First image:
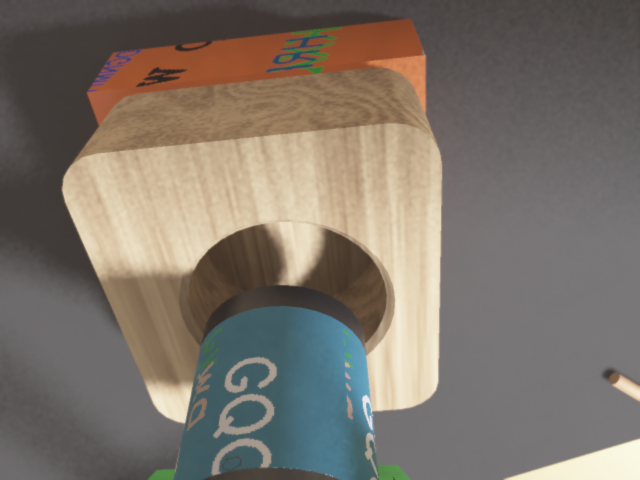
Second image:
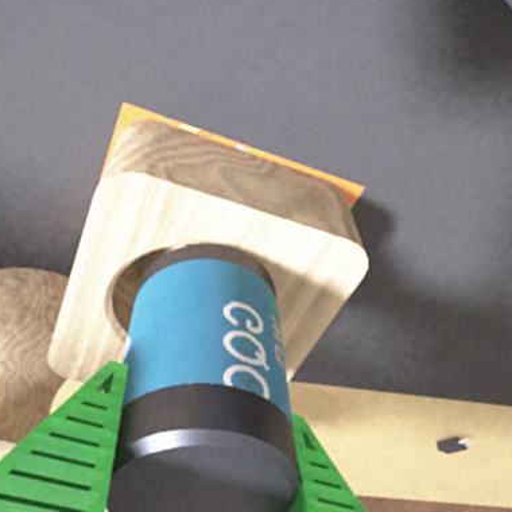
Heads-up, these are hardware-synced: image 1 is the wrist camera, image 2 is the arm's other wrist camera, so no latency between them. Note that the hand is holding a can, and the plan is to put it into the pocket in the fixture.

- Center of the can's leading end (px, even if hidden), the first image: (284, 338)
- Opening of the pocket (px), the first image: (287, 308)
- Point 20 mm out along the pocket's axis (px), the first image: (284, 367)
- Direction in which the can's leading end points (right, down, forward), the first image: [-0.01, -0.62, 0.79]
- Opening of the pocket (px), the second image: (190, 311)
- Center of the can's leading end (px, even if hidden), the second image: (207, 293)
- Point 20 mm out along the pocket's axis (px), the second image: (185, 361)
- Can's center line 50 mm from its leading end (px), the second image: (201, 444)
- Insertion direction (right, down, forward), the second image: [-0.02, -0.54, 0.84]
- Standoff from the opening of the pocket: 0.8 mm
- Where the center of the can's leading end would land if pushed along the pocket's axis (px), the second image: (207, 291)
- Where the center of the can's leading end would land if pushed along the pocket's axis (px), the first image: (284, 336)
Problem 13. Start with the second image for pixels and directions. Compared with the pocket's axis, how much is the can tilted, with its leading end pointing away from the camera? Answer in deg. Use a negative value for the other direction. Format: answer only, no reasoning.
2
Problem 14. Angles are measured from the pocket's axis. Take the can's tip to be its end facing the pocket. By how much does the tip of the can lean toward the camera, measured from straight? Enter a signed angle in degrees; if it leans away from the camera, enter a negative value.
-2°
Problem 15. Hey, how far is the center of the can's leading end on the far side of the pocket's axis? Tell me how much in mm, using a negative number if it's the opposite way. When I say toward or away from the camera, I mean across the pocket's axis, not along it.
-9.0
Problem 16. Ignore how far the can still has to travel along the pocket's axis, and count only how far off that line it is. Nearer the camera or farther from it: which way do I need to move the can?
Farther from it.
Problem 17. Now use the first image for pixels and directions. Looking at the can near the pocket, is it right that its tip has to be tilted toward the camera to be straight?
No
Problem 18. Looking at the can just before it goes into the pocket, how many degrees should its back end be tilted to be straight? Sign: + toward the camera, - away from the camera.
+2°
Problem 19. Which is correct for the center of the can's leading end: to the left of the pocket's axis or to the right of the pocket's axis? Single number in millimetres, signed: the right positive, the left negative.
-0.3
